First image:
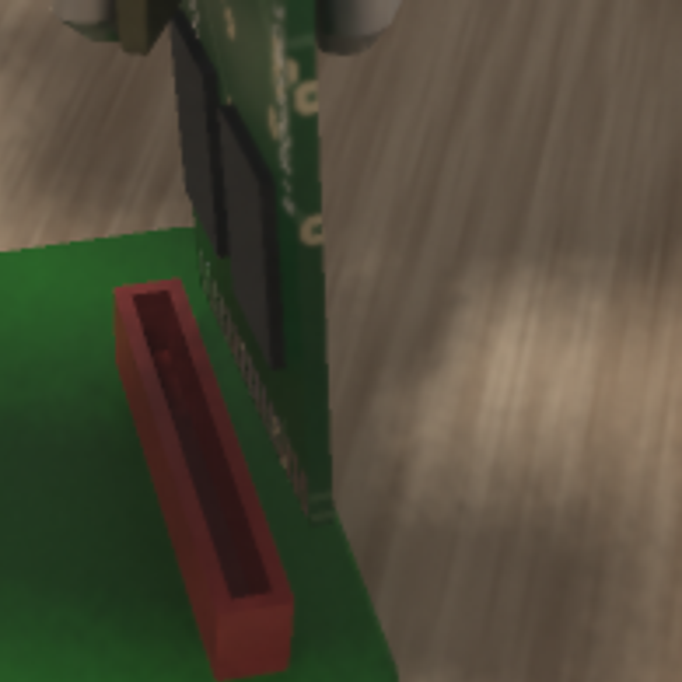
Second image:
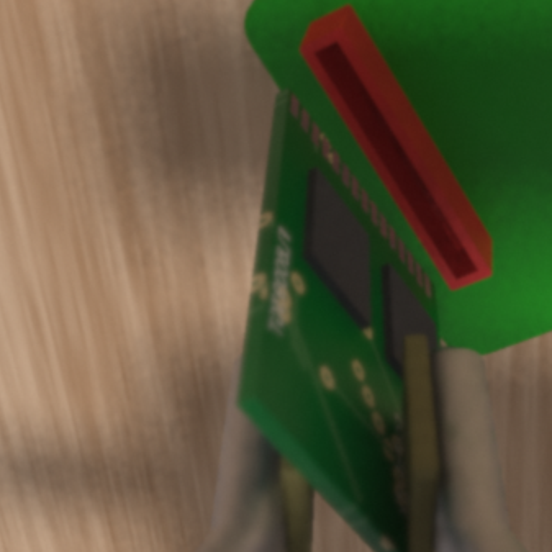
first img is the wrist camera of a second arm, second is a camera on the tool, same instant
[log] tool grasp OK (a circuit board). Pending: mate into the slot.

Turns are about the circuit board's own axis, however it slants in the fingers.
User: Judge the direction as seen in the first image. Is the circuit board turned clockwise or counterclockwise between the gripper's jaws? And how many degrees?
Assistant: Counterclockwise, 30.7°
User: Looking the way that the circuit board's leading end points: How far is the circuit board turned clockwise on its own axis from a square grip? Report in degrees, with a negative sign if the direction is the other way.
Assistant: -30.7
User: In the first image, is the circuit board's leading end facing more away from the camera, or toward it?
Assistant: Away
